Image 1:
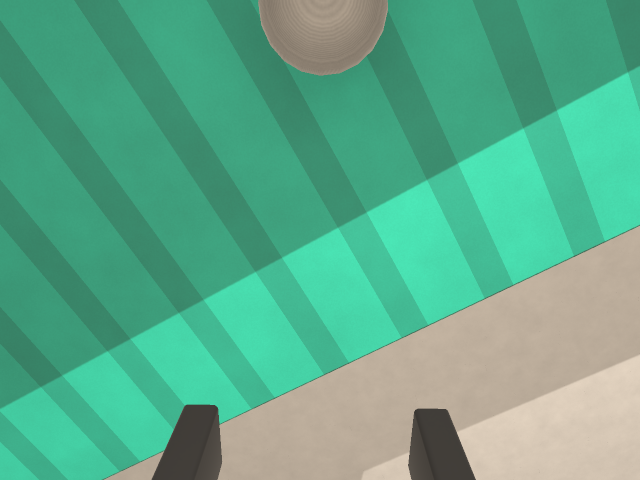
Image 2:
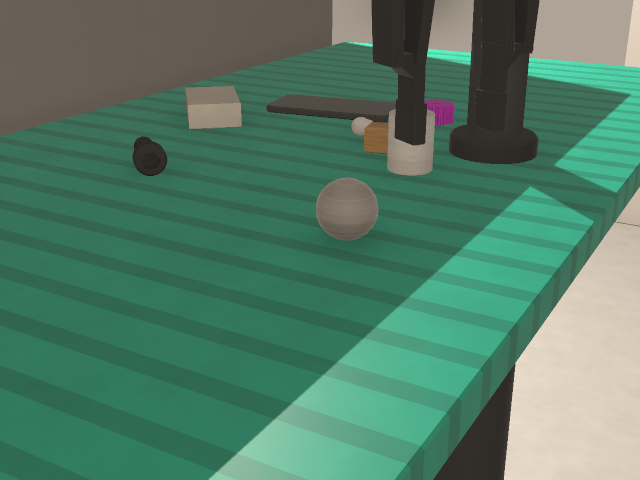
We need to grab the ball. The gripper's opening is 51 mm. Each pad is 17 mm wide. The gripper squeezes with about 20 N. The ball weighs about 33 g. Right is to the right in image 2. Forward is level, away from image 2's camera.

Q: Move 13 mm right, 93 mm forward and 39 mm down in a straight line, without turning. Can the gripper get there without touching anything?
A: Yes.
